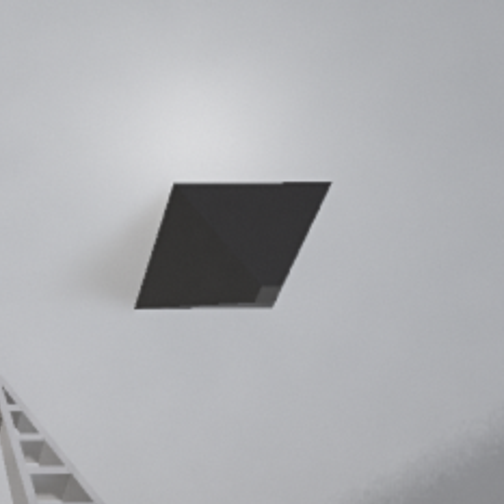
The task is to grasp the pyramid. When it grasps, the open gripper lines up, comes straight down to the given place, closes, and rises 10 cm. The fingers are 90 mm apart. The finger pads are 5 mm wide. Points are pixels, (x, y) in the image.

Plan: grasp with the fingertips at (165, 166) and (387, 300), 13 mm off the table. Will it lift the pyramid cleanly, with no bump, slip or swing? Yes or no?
No
